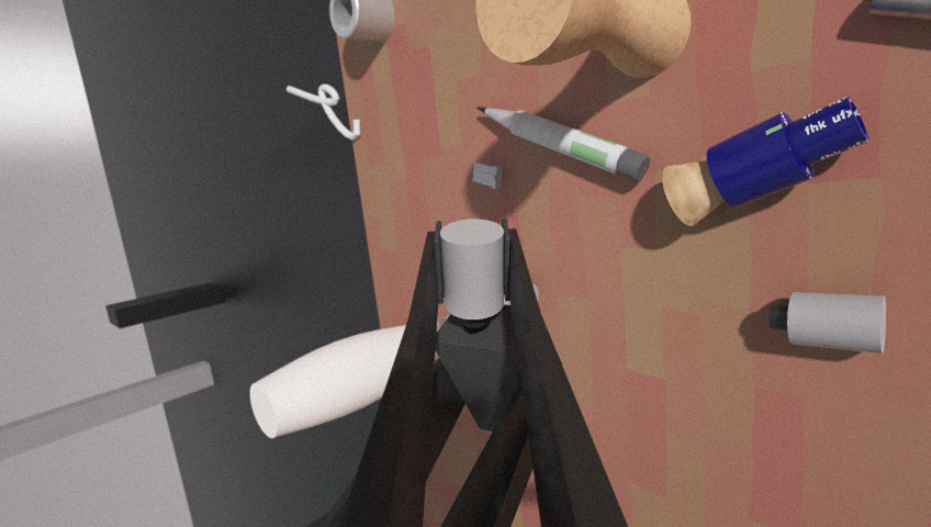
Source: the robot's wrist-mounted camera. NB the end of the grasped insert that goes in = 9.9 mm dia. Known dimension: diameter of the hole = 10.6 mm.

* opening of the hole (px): (477, 323)
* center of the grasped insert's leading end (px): (474, 319)
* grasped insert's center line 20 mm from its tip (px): (473, 268)
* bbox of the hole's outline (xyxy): [462, 312, 491, 334]
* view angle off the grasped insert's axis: 55°
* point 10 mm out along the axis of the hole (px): (466, 301)
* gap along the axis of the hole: 1.8 mm
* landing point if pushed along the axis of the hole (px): (476, 323)
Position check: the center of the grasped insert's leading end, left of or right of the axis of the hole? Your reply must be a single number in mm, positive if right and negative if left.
-0.2
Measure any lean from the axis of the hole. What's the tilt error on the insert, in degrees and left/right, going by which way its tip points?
20° left
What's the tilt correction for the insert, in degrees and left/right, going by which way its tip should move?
20° right
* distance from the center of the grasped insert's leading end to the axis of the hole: 0.3 mm
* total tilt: 20°
